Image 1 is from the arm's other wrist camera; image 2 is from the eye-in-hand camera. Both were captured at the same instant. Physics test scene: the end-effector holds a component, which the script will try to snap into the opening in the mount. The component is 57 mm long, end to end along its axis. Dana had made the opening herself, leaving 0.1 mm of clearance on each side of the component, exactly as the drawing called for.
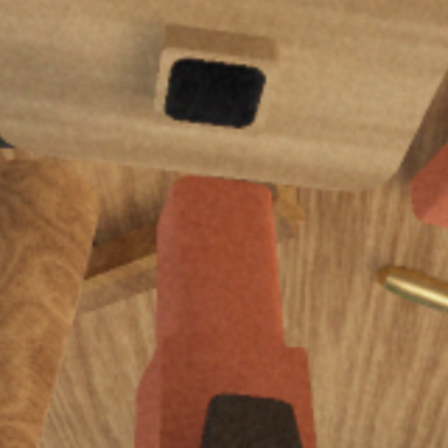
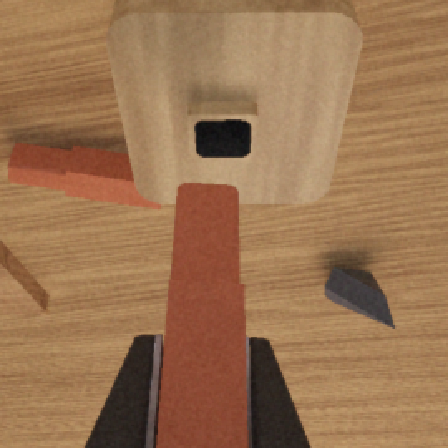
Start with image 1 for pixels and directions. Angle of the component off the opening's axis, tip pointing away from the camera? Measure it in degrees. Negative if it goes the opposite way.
-1
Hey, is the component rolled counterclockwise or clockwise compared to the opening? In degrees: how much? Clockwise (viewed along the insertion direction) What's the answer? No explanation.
7° clockwise
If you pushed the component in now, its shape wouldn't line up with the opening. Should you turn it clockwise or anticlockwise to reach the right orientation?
Turn it anticlockwise.
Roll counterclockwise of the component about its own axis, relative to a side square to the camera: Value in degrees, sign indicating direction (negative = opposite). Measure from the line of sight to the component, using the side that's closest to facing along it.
-16
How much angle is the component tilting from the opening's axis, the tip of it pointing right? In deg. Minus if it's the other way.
-4
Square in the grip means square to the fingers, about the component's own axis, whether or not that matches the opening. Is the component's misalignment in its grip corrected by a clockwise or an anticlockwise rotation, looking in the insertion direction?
Anticlockwise
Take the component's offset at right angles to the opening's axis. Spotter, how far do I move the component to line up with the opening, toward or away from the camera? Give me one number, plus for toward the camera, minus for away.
+3.5 mm
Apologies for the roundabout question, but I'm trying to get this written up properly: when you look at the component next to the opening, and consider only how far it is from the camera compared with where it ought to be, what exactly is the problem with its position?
It's too far from the camera
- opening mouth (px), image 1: (214, 94)
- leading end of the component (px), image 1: (213, 206)
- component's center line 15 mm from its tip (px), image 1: (217, 319)
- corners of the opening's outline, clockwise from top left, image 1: (172, 55), (269, 68), (252, 130), (161, 119)
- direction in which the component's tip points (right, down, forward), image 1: [-0.06, -0.73, 0.68]
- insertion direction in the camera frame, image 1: [0.01, -0.72, 0.69]
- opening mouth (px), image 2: (223, 139)
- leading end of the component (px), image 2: (206, 199)
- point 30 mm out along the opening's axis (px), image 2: (222, 261)
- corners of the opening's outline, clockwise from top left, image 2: (193, 120), (252, 119), (250, 157), (196, 157)
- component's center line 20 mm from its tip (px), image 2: (203, 295)
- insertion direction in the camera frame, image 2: [0.01, -0.72, 0.69]
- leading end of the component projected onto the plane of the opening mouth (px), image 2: (208, 142)
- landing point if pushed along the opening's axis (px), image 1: (218, 112)
